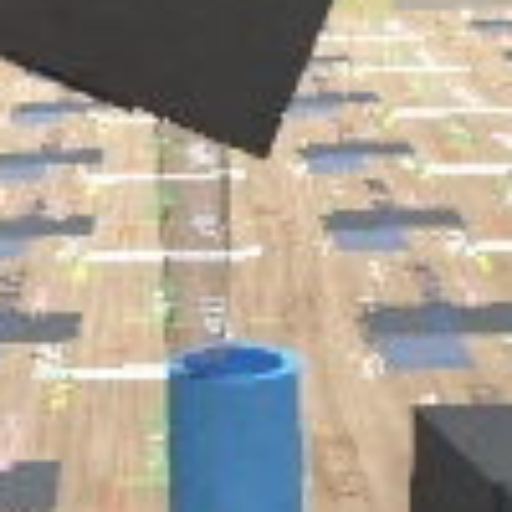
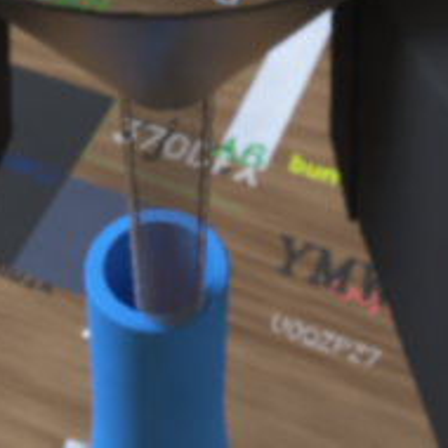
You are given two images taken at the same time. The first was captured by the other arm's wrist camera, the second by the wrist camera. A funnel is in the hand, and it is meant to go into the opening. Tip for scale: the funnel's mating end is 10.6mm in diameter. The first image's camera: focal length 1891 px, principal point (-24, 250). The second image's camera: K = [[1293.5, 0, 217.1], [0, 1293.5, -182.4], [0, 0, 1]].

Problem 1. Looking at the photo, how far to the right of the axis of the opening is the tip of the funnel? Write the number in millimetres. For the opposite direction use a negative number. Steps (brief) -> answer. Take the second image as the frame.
Bottom at (169, 297), opening at (157, 266)
Gap along the axis ≈ 2.1 mm
Pushed straight in, it lands at (169, 307)
Its miss has a component of 11.9 px to the right
Scale that way ≈ 7.88 px/mm
Offset = 11.9 / 7.88 = 1.5 mm
Final answer: 1.5

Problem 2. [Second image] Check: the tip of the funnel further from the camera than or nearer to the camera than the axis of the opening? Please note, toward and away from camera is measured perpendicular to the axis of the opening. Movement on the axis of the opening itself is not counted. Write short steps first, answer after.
The second image: bottom at (169, 297), opening at (157, 266)
The first image: bottom at (196, 355), opening at (232, 361)
Let g be the gap along the axis, d the offset away from the second image's camera, and s the offset to the right in the second image
s ≈ 1.5 mm
In the second image it looks -3.7 mm out along the axis: 0.59 g + 0.8 d - 0.01 s = -3.7
In the first image it looks 0.8 mm out along the axis: 0.95 g + 0.13 d - 0.27 s = 0.8
Solving: g = 2.1 mm, d = -6.2 mm
Final answer: nearer

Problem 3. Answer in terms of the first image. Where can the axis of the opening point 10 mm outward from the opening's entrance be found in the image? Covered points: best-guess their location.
(231, 292)

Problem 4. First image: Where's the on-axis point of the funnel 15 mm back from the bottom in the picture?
(194, 249)

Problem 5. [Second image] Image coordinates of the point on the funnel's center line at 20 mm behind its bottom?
(168, 190)

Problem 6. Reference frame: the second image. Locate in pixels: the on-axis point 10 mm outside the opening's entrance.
(157, 215)

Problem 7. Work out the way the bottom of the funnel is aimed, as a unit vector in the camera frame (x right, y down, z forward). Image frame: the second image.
[-0.01, 0.83, 0.56]

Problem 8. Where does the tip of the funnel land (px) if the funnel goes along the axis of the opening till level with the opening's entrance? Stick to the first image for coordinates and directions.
(197, 370)
